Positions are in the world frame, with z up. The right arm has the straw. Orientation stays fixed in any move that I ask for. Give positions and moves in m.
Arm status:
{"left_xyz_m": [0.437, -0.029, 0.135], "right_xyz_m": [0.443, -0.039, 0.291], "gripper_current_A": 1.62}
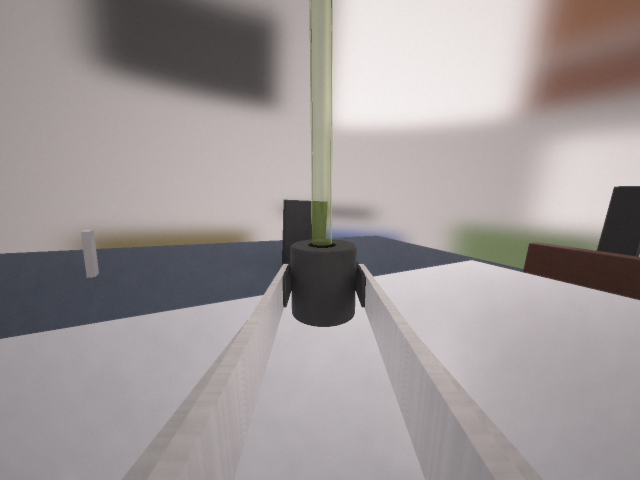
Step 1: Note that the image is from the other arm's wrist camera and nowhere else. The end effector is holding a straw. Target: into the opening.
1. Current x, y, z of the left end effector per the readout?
[0.437, -0.029, 0.135]
